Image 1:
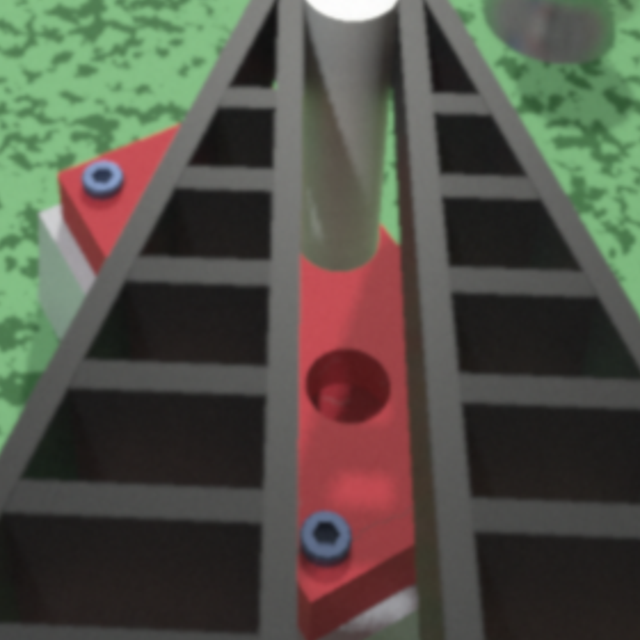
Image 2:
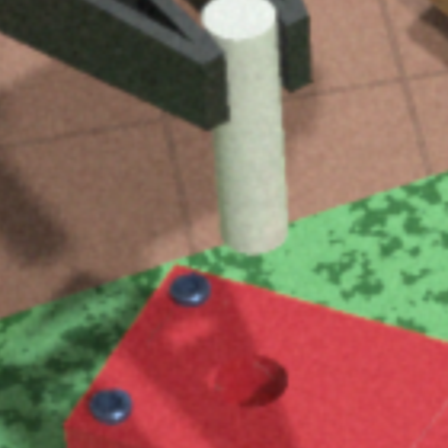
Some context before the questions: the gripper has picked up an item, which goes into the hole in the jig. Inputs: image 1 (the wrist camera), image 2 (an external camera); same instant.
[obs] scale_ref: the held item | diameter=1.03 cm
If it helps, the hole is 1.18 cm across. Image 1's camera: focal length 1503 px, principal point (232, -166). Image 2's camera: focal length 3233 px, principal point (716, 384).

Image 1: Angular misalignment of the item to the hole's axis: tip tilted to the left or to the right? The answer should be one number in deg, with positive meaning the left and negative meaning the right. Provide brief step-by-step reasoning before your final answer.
Tip at (337, 238)
30 mm back along its center line: (346, 65)
If it were straight, that would be at (346, 65)
The difference has a component of 0.0 px to the left
At about 8.89 px/mm, that's 0.0 / 8.89 = 0.0 mm
Its tail end leans asin(0.0 / 30) = 0° that way
Answer: 0
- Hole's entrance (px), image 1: (347, 385)
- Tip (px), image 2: (254, 230)
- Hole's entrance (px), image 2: (251, 381)
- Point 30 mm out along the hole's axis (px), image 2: (241, 243)
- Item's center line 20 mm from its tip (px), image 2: (247, 131)
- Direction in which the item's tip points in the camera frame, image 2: [-0.05, 0.70, 0.71]
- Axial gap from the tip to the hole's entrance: 31.0 mm
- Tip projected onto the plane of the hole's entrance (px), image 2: (264, 373)
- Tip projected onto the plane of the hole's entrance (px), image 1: (329, 385)
